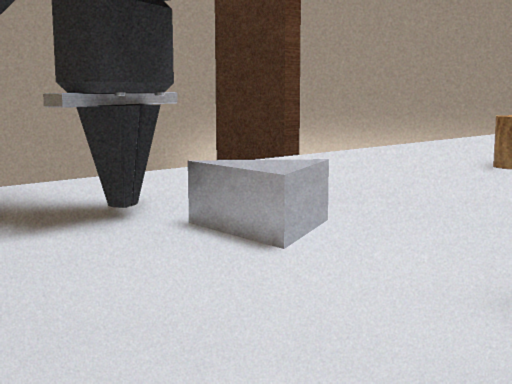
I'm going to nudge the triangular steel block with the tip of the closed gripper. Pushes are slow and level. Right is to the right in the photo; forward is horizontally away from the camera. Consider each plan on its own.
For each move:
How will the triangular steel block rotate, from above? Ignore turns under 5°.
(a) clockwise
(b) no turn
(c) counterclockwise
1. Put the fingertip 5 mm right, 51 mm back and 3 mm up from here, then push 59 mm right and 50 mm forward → a
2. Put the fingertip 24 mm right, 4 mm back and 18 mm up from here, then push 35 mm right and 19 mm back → c
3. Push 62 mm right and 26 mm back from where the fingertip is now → b
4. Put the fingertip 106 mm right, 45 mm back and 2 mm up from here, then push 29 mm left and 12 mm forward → b
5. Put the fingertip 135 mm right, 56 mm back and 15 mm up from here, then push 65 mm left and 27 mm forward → b
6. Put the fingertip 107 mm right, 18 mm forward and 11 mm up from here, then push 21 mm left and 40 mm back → a
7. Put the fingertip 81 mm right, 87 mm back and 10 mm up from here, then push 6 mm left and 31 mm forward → b
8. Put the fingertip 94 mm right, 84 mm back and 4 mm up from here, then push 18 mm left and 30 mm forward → a
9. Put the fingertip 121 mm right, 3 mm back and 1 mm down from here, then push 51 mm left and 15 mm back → c
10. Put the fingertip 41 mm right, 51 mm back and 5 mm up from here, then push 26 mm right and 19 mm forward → b
